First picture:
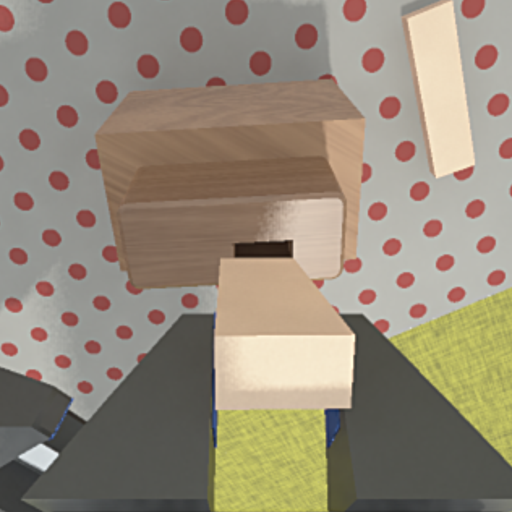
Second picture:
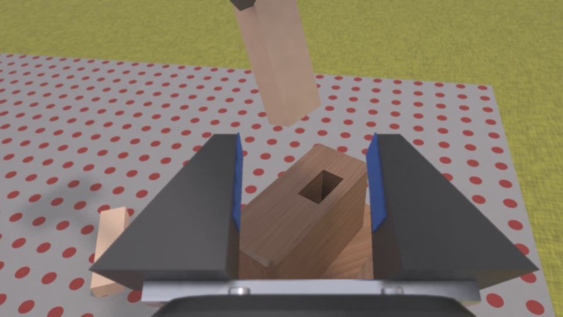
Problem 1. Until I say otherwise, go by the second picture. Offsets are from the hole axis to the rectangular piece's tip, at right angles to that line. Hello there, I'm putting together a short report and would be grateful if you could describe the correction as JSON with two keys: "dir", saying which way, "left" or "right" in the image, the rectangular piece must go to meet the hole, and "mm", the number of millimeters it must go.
{"dir": "right", "mm": 12.3}
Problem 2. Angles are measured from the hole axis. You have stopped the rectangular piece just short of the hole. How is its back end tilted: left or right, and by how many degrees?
Left, 13°
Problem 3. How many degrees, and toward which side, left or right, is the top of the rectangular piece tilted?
13 degrees, left
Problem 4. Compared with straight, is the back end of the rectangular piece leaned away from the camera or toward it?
Away from the camera
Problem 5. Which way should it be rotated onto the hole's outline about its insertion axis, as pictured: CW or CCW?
CCW
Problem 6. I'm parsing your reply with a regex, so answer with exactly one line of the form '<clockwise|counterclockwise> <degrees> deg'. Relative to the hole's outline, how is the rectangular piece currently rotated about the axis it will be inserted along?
clockwise 3 deg
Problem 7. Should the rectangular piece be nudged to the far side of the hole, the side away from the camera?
No
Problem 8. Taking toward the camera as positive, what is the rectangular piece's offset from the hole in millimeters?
-4.7 mm
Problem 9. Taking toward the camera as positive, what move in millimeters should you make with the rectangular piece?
4.7 mm
